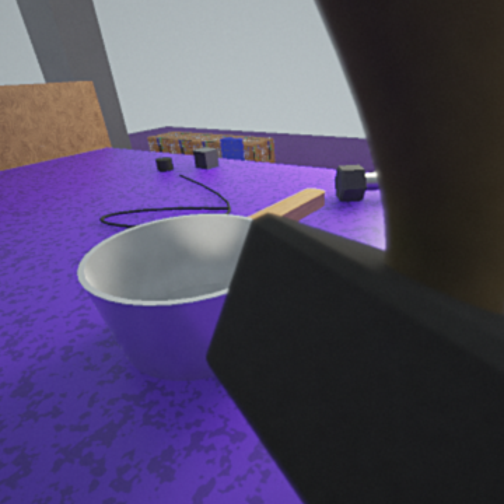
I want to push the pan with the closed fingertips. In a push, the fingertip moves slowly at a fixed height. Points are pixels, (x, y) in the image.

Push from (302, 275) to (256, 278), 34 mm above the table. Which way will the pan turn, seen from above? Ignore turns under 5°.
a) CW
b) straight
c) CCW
b
